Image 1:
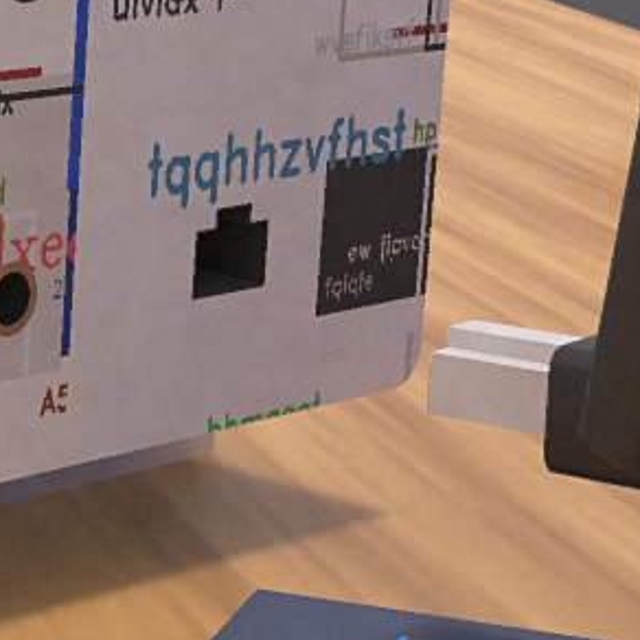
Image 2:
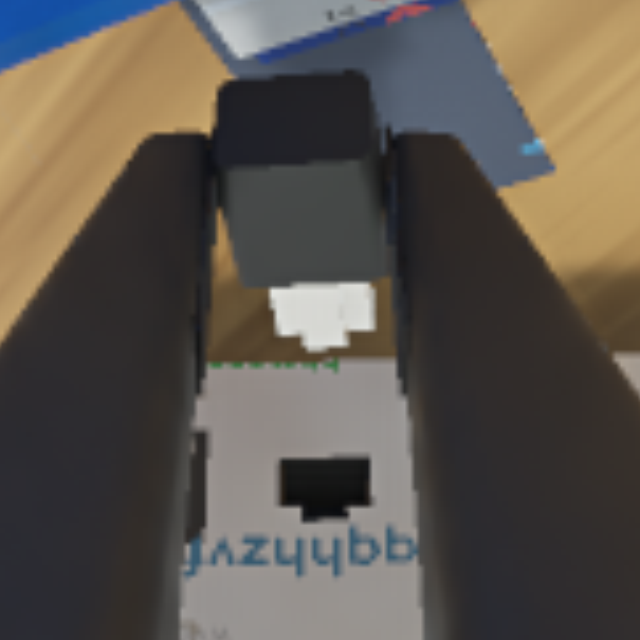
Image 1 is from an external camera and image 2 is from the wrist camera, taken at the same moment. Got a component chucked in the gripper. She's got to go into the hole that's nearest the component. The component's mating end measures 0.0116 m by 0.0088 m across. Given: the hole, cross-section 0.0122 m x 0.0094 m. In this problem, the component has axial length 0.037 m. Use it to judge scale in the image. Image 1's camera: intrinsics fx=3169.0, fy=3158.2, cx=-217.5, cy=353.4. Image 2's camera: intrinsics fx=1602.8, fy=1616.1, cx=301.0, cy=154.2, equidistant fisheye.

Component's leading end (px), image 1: (456, 373)
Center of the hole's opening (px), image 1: (230, 259)
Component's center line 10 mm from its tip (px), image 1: (541, 389)
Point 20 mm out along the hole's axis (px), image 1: (376, 290)
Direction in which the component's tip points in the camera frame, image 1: [-0.74, -0.15, 0.65]
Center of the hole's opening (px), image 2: (324, 482)
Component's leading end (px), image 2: (326, 311)
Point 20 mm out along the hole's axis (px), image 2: (322, 406)
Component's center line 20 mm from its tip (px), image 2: (309, 215)
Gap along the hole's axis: 31.4 mm
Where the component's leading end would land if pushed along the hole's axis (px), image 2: (329, 439)
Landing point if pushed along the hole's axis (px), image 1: (223, 319)
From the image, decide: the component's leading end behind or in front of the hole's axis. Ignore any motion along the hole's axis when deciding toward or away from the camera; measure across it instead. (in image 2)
Behind
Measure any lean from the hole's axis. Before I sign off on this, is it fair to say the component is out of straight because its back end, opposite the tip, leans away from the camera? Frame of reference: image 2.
No
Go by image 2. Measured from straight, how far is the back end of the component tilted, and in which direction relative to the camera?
2°, toward the camera
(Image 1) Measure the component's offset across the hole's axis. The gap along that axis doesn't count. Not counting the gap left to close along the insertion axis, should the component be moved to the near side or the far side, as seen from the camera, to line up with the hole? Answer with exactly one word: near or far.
near
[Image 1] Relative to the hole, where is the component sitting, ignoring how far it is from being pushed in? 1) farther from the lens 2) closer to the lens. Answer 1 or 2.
1
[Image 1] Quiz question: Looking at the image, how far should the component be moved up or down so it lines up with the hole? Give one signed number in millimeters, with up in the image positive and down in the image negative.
+6.7 mm
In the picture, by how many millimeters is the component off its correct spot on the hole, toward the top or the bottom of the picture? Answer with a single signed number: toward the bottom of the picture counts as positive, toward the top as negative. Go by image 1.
+6.7 mm
